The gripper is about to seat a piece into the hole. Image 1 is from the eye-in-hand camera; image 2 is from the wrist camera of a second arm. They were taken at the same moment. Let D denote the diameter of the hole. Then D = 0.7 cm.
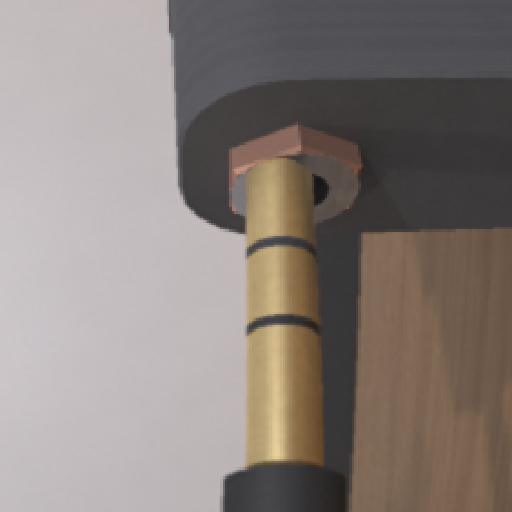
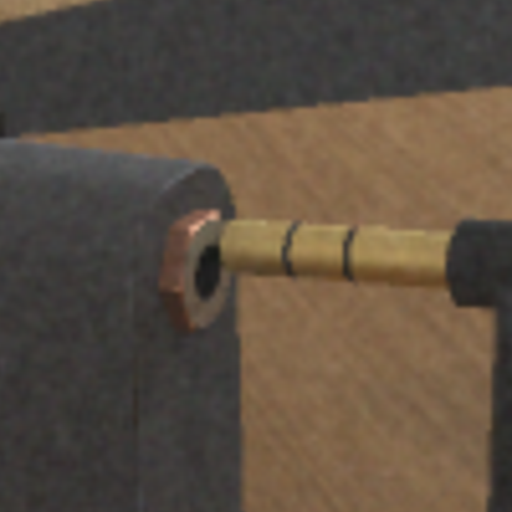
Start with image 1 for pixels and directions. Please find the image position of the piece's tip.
(278, 171)
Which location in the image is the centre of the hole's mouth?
(295, 192)
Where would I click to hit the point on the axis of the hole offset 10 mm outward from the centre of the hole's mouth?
(305, 280)
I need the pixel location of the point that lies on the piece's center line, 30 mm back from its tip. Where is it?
(284, 481)
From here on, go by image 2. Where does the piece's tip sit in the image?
(225, 245)
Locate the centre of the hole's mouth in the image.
(208, 272)
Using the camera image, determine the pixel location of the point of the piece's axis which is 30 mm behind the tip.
(463, 262)
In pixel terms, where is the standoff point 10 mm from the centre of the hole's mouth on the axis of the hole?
(286, 282)
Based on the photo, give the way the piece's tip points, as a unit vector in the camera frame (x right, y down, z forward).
[-0.90, -0.07, 0.44]
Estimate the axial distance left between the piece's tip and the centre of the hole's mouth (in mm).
0.3 mm
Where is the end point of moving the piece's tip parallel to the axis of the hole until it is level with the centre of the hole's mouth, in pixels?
(223, 245)
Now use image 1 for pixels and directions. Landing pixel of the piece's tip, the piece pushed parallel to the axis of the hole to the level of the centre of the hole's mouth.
(278, 168)
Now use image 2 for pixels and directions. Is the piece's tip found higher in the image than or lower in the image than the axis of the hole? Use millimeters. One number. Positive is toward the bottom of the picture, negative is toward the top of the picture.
-3.3
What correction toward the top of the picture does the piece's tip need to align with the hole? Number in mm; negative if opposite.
-3.3
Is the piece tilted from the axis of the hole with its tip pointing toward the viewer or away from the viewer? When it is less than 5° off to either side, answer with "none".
none
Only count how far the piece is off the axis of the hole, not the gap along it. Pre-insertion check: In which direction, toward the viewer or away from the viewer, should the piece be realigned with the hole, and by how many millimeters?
Toward the viewer, 3.1 mm
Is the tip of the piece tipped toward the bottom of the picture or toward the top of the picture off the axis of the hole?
Down
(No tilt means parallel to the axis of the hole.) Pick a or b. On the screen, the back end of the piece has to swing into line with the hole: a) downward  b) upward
a
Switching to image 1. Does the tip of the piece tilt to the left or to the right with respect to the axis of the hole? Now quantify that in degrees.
Right, 4°
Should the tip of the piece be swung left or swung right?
It should be swung left.
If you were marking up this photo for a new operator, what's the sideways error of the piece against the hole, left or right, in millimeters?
Left, 1.4 mm
